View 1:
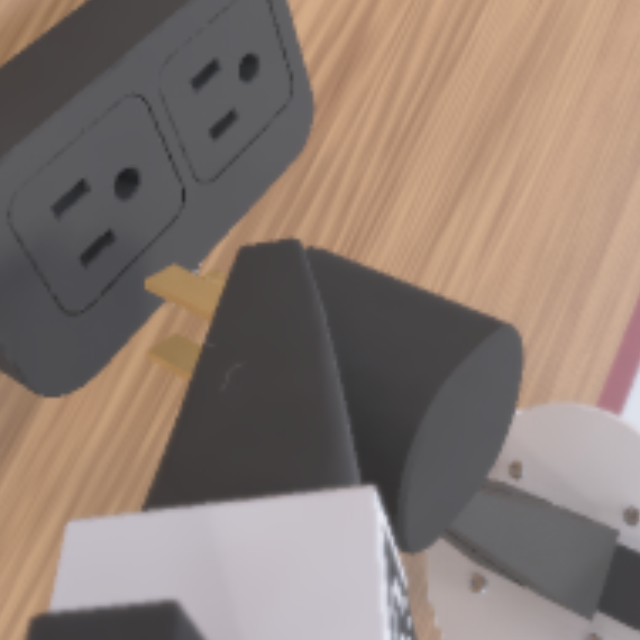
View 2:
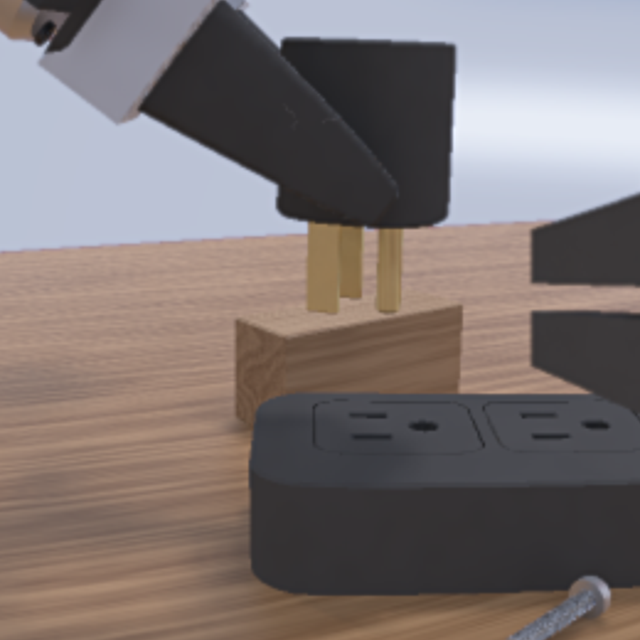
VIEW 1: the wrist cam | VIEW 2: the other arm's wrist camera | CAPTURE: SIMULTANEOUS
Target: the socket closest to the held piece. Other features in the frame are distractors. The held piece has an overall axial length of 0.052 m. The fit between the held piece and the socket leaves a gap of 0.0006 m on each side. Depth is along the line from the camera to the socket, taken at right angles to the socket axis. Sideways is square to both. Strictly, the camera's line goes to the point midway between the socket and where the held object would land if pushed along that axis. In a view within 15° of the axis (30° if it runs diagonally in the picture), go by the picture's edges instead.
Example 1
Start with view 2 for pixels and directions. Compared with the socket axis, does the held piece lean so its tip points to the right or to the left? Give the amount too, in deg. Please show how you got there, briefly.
Tip at (359, 307)
50 mm back along its center line: (368, 48)
If it were straight, that would be at (367, 48)
The difference has a component of 1.5 px to the right
At about 5.34 px/mm, that's 1.5 / 5.34 = 0.3 mm
Its back end leans asin(0.3 / 50) = 0° that way
So: 0 degrees

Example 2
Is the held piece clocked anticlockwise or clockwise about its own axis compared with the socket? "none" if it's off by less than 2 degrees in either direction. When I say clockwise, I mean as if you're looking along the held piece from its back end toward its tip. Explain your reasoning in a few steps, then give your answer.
Across its tip, its midline runs from (320, 302) to (399, 312)
Matched to the socket, that would run from (317, 306) to (401, 308)
So it's rolled about 23° clockwise
So: Clockwise

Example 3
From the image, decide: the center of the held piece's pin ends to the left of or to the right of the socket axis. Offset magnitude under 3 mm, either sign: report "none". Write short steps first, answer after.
Tip at (359, 307), socket at (394, 425)
Gap along the axis ≈ 25.4 mm
Pushed straight in, it lands at (356, 430)
Its miss has a component of 38.6 px to the left
Scale that way ≈ 4.94 px/mm
Offset = 38.6 / 4.94 = 7.8 mm
So: Left

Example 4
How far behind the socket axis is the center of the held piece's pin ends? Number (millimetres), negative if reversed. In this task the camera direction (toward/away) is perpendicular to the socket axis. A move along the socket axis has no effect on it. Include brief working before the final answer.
View 2: tip at (359, 307), socket at (394, 425)
View 1: tip at (182, 297), socket at (105, 205)
Let g be the gap along the axis, d the offset away from view 2's camera, and s the offset to the right in view 2
s ≈ -7.8 mm
In view 2 it looks 22.6 mm out along the axis: 0.94 g + 0.34 d + 0.01 s = 22.6
In view 1 it looks 17.2 mm out along the axis: 0.71 g - 0.58 d + 0.39 s = 17.2
Solving: g = 25.5 mm, d = -3.7 mm
So: -3.7

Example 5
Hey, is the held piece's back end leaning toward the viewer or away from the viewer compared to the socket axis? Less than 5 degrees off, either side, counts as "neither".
neither
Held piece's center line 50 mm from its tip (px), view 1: (458, 432)
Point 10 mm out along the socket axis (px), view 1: (143, 221)
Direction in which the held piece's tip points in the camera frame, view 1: [-0.79, -0.25, 0.55]
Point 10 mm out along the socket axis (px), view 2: (396, 379)
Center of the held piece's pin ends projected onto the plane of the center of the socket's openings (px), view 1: (79, 246)
